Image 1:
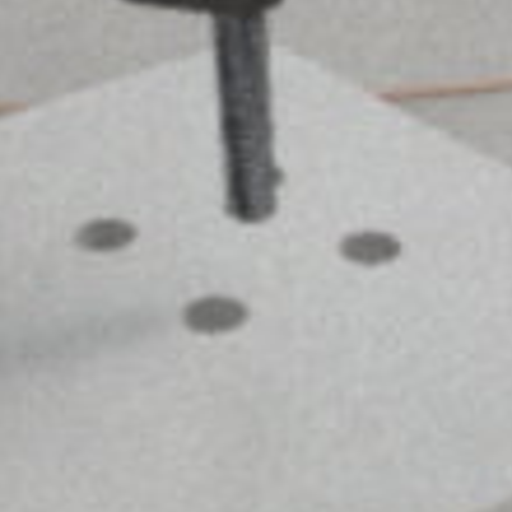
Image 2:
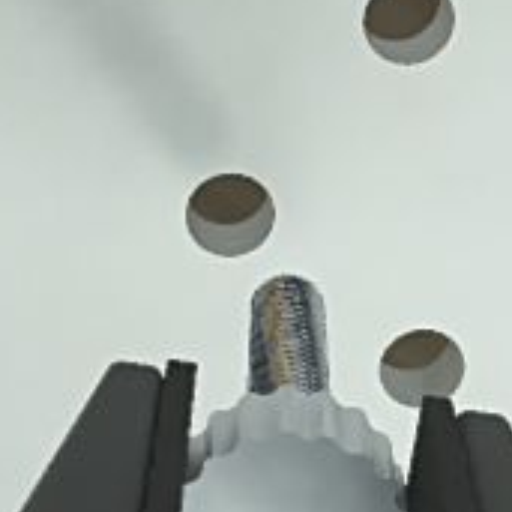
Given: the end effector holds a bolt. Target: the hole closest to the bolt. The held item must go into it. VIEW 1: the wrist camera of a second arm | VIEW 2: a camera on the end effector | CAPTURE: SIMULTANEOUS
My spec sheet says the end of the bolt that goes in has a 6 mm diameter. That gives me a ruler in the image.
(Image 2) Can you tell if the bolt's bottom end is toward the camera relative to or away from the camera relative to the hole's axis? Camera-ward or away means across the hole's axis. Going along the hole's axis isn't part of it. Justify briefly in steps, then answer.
Image 2: tip at x=287, y=307, hole at x=230, y=215
Image 1: tip at x=251, y=210, hole at x=214, y=314
Let g be the gap along the axis, d the offset away from image 2's camera, and s the offset to the right in image 2
s ≈ 3.5 mm
In image 2 it looks 7.7 mm out along the axis: 0.36 g + 0.93 d - 0.03 s = 7.7
In image 1 it looks 11.0 mm out along the axis: 0.84 g - 0.06 d + 0.54 s = 11.0
Solving: g = 11.1 mm, d = 4.1 mm
=> Away

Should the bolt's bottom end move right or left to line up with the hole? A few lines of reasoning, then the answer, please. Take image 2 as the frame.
Tip at x=287, y=307, hole at x=230, y=215
Gap along the axis ≈ 11.2 mm
Pushed straight in, it lands at x=278, y=253
Its miss has a component of 41.6 px right
Scale that way ≈ 11.91 px/mm
Offset = 41.6 / 11.91 = 3.5 mm
=> Left

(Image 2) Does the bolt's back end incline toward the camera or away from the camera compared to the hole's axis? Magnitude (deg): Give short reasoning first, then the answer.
If it were straight, the bolt would be seen about 24° from end-on
It's seen about 23° from end-on
Its back end leans 24 - 23 = 1° toward the camera, so its tip points away from the camera
=> Toward, 1°

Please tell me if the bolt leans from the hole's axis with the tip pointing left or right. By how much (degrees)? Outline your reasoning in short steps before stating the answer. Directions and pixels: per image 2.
Tip at x=287, y=307
30 mm back along its center line: x=289, y=500
If it were straight, that would be at x=324, y=505
The difference has a component of 33.6 px left
At about 16.16 px/mm, that's 33.6 / 16.16 = 2.1 mm
Its back end leans asin(2.1 / 30) = 4° that way, so its tip points right
=> Right, 4°
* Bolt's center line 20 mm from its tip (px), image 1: x=241, y=48
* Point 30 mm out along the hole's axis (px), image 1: x=204, y=66
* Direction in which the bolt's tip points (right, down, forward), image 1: [0.00, 0.86, 0.50]
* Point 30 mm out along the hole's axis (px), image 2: x=249, y=375
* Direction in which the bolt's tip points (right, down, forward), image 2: [0.02, -0.28, 0.96]
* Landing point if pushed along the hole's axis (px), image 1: x=253, y=297
